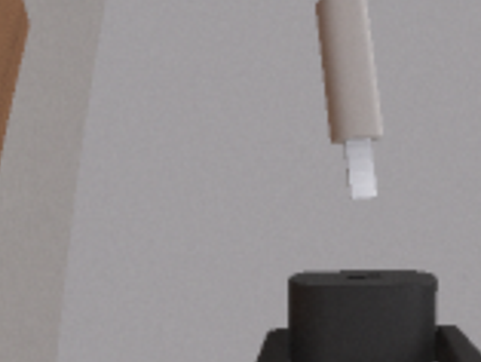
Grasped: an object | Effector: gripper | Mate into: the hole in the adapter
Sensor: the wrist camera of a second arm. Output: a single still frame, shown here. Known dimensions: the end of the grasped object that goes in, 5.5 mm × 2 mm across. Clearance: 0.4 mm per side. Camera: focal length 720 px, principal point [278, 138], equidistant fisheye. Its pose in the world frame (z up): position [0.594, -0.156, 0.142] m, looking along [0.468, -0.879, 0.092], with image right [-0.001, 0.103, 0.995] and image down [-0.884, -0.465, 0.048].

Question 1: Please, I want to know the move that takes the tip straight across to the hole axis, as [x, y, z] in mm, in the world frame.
[-10.8, 19.7, -4.5]

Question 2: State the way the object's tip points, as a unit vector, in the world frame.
[-0.94, -0.32, 0.13]

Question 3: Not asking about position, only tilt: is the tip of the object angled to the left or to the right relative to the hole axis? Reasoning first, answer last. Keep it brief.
Tip at [363, 198]
30 mm back along its center line: [347, 60]
If it were straight, that would be at [363, 56]
The difference has a component of 16.1 px to the left
At about 4.65 px/mm, that's 16.1 / 4.65 = 3.5 mm
Its rear end leans asin(3.5 / 30) = 7° that way, so its tip points to the right
=> Right

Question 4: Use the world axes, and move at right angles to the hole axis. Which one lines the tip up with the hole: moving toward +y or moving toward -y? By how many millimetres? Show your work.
Move to the right ≈ 0.3 mm, along [-0.06, 0.21, 0.98]
Move away from the viewer ≈ -22.9 mm, along [0.47, -0.86, 0.21]
y: 0.3 × 0.21 + -22.9 × -0.86 = 19.8 mm
=> +y, 19.8 mm
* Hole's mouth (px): [363, 276]
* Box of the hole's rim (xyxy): [345, 275, 381, 278]
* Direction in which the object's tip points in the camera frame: [0.10, 0.98, -0.15]
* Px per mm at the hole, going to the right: 5.5
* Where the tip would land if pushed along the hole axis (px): [362, 255]
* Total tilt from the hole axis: 11°
